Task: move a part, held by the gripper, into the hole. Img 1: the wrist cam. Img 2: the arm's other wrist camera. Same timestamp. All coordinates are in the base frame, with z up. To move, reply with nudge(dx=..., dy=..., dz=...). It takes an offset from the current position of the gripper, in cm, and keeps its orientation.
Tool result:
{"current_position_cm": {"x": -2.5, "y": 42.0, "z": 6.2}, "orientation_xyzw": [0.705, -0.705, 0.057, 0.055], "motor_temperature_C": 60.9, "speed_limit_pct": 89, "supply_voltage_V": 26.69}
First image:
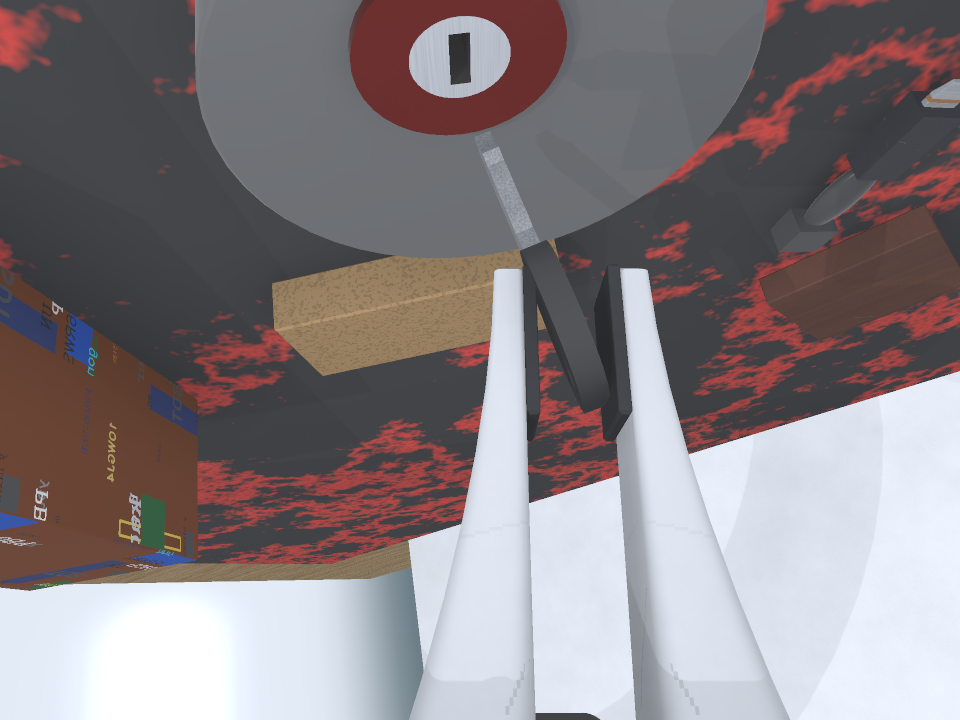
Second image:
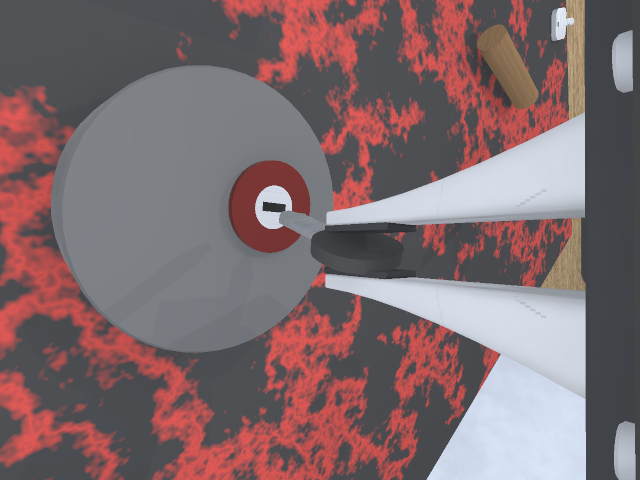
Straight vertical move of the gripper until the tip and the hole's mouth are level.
nudge(dx=0.0, dy=0.0, dz=-1.1)
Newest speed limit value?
89%
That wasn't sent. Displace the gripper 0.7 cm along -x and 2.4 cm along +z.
nudge(dx=-0.7, dy=0.0, dz=2.4)
